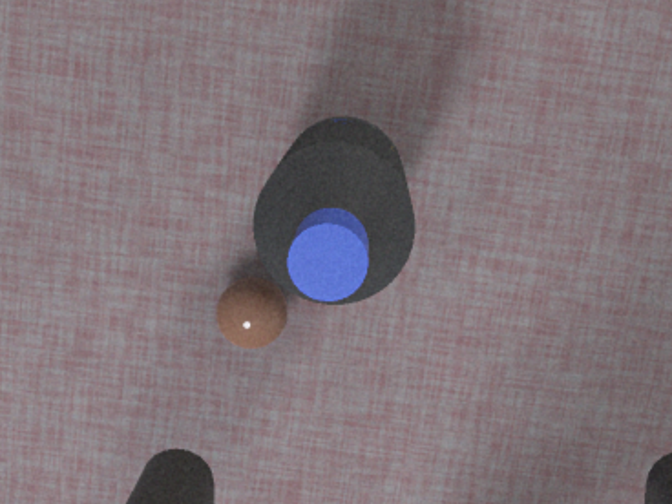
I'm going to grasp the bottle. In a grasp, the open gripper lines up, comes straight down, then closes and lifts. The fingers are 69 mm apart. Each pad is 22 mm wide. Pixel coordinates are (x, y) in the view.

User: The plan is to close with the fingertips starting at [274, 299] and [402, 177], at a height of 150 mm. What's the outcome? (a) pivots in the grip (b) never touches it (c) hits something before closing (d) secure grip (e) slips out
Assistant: d
